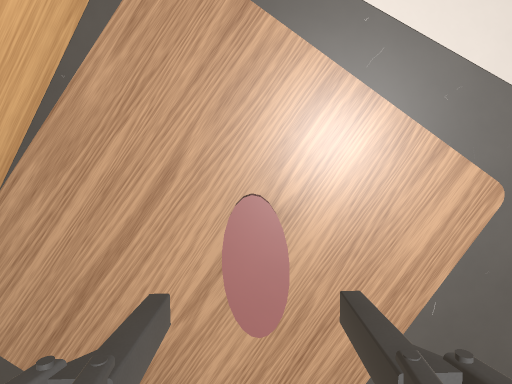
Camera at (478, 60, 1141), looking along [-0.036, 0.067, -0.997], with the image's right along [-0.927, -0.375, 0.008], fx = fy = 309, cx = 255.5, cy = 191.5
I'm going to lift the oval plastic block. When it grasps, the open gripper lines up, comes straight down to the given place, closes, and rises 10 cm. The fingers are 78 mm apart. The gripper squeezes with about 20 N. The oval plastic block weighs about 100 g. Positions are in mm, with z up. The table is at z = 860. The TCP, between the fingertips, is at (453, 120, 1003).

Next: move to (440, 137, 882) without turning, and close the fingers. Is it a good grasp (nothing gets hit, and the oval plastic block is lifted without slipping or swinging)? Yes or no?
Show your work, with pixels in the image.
Open fingertips: (215, 269) and (306, 267)
Their height above the table: 22 mm
Way in: clear.
Between the pads: nothing. They close 3 mm short of it.
Answer: No
